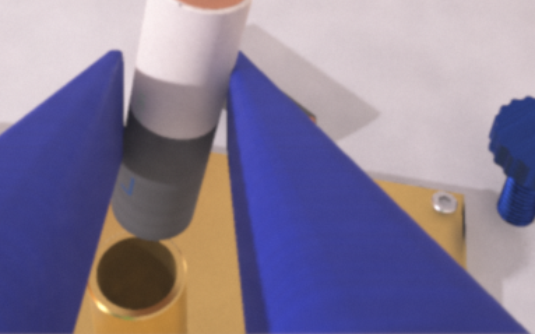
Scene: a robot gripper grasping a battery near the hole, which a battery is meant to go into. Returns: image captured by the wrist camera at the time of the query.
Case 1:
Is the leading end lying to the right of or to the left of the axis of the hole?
Right
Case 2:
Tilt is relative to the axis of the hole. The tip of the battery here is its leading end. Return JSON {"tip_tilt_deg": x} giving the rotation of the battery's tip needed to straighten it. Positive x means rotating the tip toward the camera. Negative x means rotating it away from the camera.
{"tip_tilt_deg": -1.6}
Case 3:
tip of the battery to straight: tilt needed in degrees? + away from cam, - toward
+1.6°
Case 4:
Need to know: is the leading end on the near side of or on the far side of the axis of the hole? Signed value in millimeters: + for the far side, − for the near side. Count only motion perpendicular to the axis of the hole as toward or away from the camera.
0.6
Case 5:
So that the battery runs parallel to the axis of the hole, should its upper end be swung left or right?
Left
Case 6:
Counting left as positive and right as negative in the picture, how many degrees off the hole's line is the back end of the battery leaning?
-10.1°
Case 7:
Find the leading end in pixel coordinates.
(152, 206)
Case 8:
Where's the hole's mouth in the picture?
(136, 271)
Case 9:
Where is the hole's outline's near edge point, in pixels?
(138, 309)
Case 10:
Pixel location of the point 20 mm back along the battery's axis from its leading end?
(170, 126)
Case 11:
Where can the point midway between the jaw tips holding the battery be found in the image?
(175, 101)
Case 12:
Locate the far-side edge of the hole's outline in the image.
(134, 236)
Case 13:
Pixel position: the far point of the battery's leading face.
(149, 173)
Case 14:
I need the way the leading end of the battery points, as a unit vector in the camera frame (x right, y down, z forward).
[-0.17, 0.79, 0.59]
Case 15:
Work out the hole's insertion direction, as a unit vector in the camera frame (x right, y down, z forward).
[0.00, 0.77, 0.63]
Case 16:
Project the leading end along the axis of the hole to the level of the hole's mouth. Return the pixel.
(155, 267)
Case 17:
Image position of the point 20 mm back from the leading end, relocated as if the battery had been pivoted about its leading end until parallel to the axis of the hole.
(148, 129)
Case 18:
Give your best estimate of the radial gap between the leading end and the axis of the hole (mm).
3.6 mm
